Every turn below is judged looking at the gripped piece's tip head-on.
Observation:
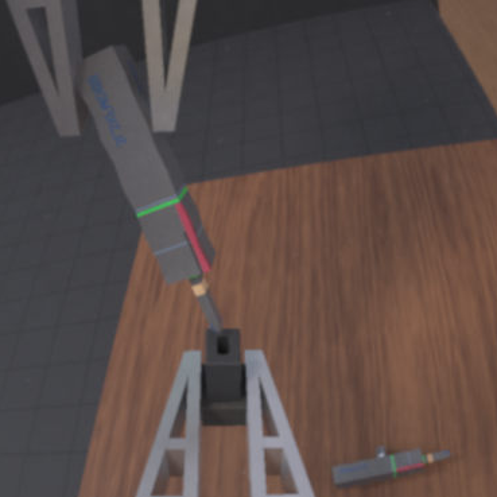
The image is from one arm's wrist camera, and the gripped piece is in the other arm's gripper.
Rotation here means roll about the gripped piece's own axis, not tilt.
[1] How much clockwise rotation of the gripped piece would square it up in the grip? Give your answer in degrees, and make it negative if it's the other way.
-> 7
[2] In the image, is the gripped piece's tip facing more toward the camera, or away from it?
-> away
